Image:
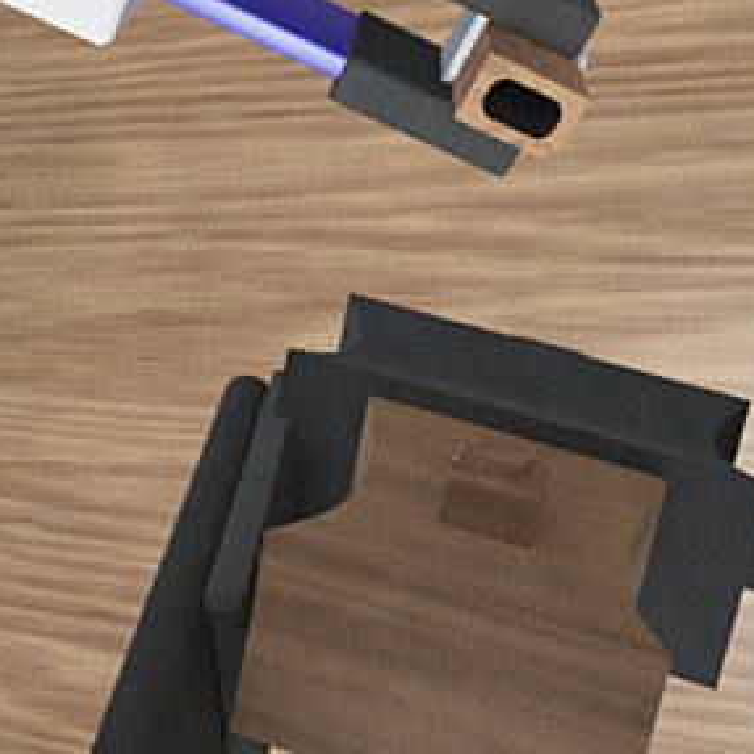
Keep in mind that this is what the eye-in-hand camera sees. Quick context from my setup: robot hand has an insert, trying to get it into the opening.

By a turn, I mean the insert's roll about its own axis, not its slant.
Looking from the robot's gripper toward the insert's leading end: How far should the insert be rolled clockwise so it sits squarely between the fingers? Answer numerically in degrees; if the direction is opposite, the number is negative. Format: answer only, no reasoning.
-12
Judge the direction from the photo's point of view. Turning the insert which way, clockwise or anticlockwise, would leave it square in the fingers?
Anticlockwise
